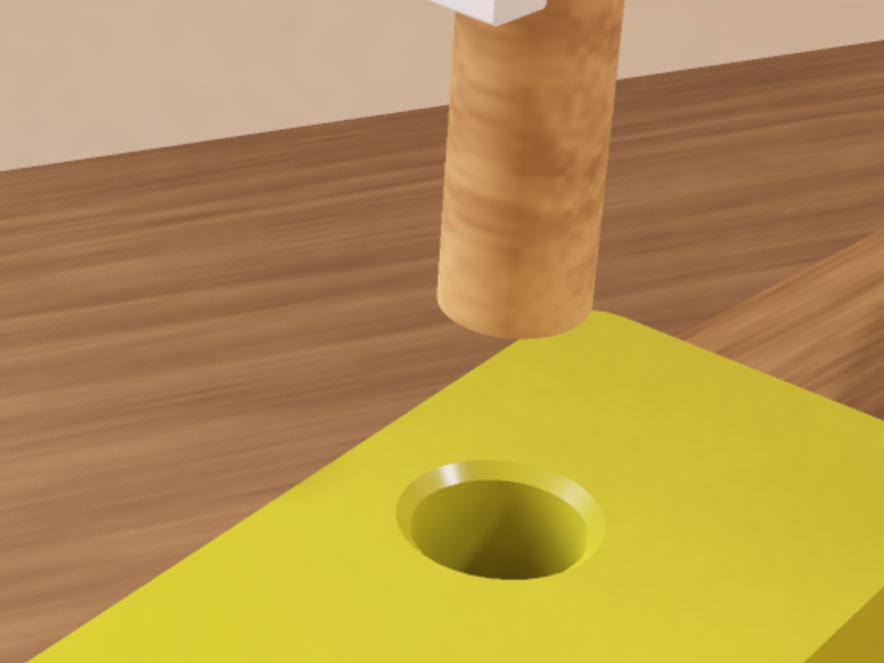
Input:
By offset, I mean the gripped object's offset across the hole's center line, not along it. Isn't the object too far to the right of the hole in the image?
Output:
No
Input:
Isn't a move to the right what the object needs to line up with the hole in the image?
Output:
Yes
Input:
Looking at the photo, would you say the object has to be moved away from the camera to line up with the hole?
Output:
No
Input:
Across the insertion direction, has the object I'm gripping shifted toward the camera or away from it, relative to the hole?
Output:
It has shifted away from the camera.
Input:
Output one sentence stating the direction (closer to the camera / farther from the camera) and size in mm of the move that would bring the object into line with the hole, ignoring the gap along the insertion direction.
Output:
Move it 0.6 mm closer to the camera.
